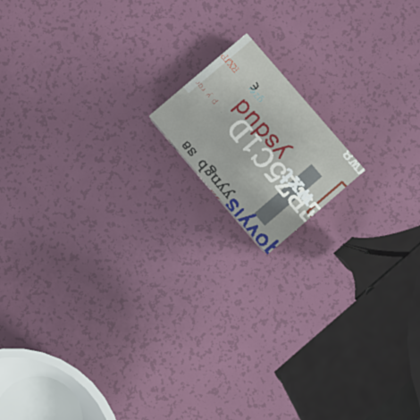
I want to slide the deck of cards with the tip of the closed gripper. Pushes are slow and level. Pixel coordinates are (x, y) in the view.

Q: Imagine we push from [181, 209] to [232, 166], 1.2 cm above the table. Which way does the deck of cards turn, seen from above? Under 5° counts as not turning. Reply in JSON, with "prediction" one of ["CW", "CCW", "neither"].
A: {"prediction": "neither"}
